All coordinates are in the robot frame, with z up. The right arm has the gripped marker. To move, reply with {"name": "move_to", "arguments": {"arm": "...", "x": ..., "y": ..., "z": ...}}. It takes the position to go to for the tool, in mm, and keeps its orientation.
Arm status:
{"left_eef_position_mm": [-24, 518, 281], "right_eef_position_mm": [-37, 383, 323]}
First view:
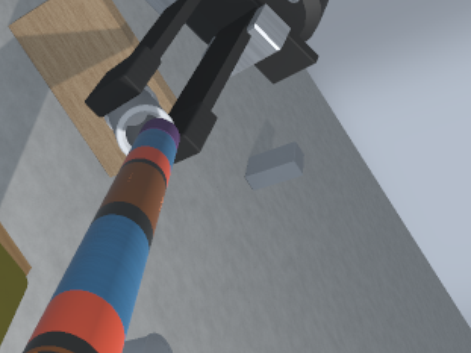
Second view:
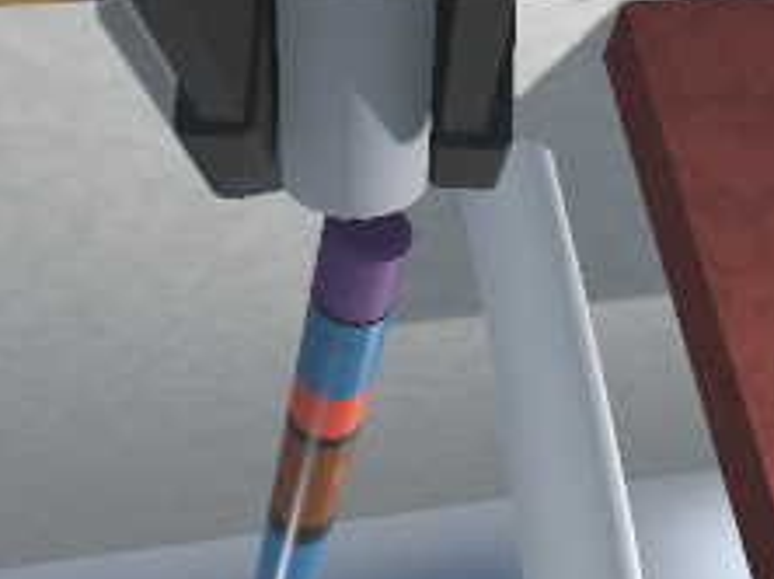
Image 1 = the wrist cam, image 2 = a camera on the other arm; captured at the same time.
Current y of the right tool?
383 mm
